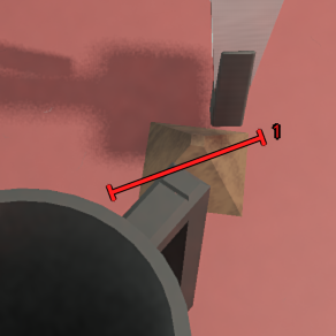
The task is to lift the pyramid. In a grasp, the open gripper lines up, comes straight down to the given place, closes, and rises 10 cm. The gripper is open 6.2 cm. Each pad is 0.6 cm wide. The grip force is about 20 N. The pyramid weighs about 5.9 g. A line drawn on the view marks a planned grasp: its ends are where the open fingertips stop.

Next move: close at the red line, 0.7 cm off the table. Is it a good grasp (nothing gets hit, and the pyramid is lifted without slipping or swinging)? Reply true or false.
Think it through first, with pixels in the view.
Open fingertips: (111, 192) and (261, 137)
Way in: clear.
The fingers overlap it by 1.0 cm from their tips.
They meet a corner or a slope.
That's too steep for friction to hold.
Answer: false
